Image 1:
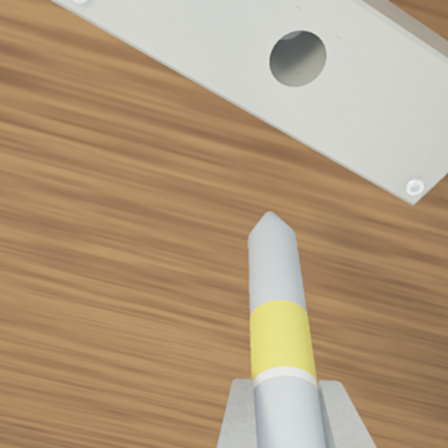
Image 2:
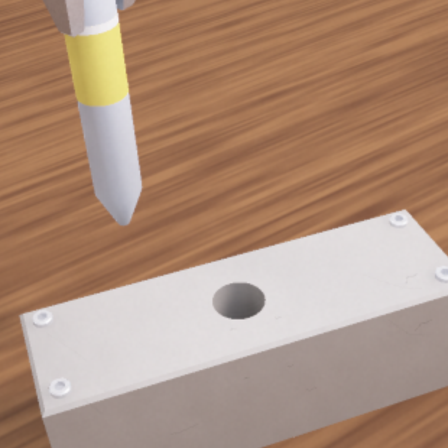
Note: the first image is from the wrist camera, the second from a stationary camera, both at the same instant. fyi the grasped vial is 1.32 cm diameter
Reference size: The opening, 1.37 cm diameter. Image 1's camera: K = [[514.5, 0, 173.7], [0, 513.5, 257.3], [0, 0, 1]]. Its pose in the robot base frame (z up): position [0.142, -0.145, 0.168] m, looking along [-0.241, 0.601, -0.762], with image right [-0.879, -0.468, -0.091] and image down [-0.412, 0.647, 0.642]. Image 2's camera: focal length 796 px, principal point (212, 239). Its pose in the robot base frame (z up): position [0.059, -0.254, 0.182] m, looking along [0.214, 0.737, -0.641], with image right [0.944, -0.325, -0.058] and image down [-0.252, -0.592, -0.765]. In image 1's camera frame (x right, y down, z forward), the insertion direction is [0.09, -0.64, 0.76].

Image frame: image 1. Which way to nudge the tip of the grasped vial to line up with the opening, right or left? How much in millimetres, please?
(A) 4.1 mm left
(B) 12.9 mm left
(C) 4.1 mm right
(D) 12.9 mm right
D

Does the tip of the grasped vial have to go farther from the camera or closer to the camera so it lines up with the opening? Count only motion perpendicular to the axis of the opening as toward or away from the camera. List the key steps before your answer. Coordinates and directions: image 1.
Image 1: tip at (269, 216), opening at (297, 59)
Image 2: tip at (123, 222), opening at (238, 300)
Let g be the gap along the axis, d the offset away from image 1's camera, and s the offset to the right in image 1
s ≈ -12.9 mm
In image 1 it looks 39.3 mm out along the axis: 0.34 g + 0.93 d + 0.13 s = 39.3
In image 2 it looks 24.0 mm out along the axis: 0.72 g + 0.34 d - 0.61 s = 24.0
Solving: g = 1.9 mm, d = 43.4 mm
So: Closer

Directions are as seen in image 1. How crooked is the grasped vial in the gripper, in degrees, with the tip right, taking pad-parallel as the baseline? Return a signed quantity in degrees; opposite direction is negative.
1
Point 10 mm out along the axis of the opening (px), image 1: (301, 74)
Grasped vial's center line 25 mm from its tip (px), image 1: (274, 272)
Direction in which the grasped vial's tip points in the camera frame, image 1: [0.09, -0.64, 0.76]
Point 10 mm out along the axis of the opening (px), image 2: (237, 271)
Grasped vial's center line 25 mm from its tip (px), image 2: (111, 149)
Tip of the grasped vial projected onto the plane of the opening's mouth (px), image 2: (124, 227)
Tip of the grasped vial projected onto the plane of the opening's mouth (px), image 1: (269, 212)

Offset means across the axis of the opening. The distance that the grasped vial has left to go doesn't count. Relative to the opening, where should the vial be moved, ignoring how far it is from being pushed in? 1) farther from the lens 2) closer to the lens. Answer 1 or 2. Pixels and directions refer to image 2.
2

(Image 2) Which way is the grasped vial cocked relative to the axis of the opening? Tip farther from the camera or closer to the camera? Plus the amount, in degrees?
0°
